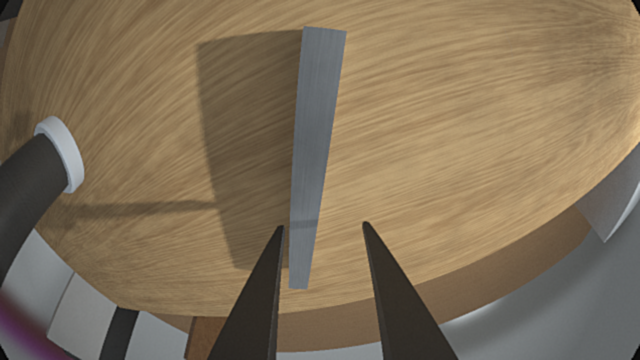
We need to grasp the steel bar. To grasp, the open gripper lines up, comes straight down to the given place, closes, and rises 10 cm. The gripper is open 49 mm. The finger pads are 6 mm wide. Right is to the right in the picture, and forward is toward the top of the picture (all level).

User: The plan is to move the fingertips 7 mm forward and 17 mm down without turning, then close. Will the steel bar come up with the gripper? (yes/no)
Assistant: yes

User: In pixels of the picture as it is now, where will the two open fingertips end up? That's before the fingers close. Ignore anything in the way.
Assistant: [286, 201] and [359, 198]

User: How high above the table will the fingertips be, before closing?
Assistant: 15 mm

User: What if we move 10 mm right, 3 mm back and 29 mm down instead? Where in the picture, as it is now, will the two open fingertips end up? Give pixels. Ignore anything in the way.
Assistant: [301, 201] and [367, 197]

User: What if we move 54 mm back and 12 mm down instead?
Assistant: [293, 259] and [351, 257]
